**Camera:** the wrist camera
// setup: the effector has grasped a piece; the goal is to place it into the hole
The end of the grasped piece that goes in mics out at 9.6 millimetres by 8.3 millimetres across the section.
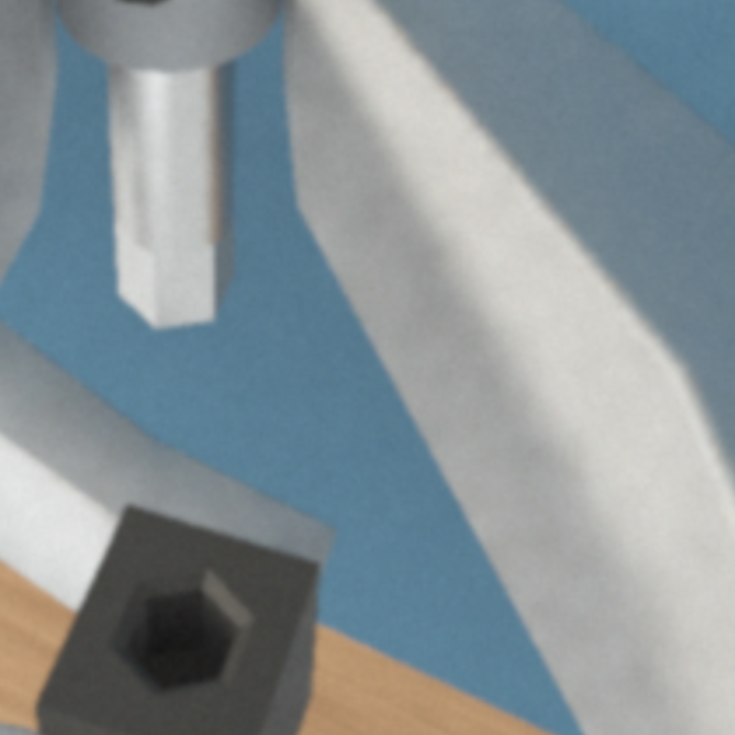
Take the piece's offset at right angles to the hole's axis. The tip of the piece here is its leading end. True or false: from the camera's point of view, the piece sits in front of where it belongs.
False
